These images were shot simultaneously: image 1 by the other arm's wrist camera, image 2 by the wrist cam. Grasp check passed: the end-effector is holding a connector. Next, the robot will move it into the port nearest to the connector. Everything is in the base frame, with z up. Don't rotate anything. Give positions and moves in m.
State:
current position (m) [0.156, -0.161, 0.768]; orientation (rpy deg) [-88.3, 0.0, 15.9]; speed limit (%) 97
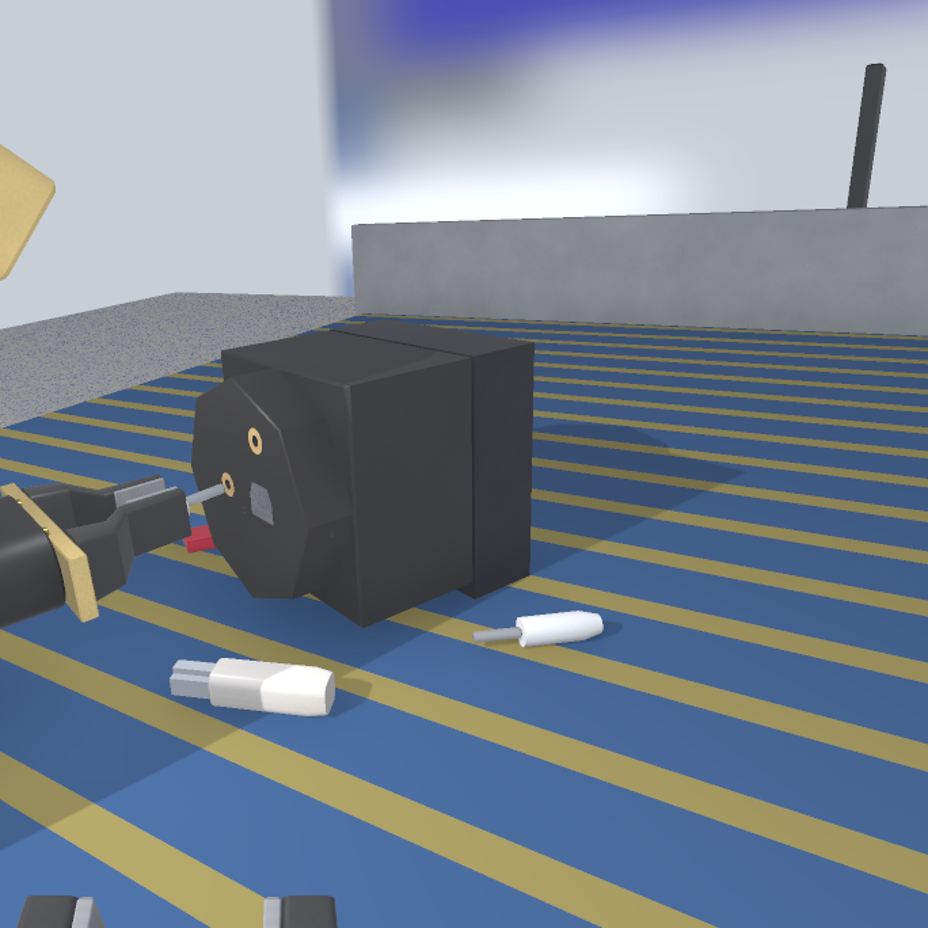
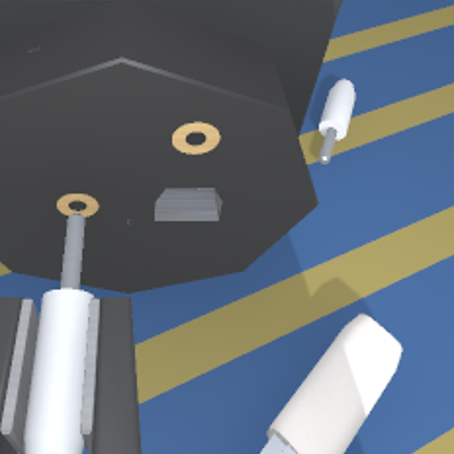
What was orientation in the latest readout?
[-88.3, 0.0, 15.9]
